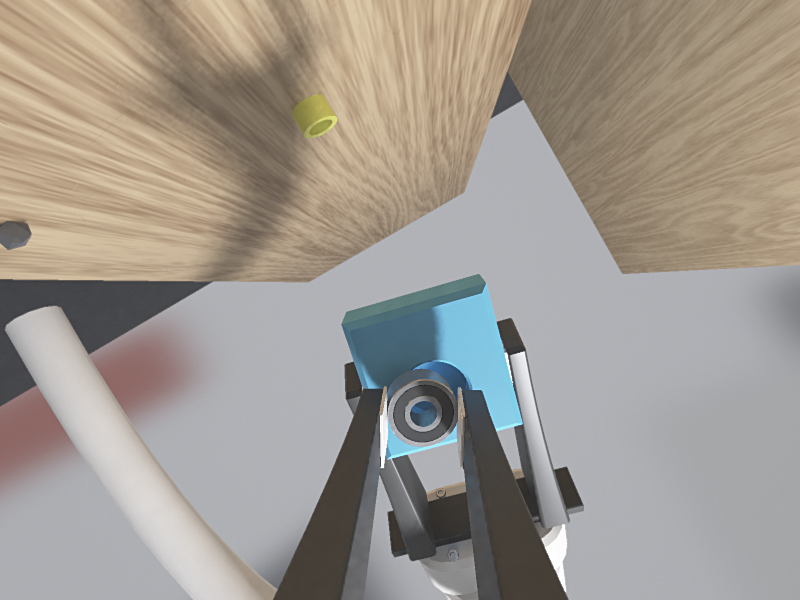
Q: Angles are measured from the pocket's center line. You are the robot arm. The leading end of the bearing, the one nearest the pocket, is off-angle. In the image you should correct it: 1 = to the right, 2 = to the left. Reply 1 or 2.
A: 1
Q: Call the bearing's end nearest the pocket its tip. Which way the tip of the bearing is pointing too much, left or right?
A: It points too much to the left.
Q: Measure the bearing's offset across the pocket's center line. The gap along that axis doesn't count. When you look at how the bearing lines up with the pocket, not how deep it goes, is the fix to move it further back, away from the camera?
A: Yes
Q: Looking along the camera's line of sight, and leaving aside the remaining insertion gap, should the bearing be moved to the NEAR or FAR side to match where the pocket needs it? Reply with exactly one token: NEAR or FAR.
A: FAR
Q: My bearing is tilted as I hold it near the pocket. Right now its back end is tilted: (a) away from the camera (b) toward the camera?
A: b
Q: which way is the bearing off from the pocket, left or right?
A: left
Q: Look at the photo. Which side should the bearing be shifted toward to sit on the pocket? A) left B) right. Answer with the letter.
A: B
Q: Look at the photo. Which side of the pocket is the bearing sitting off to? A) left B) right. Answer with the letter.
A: A
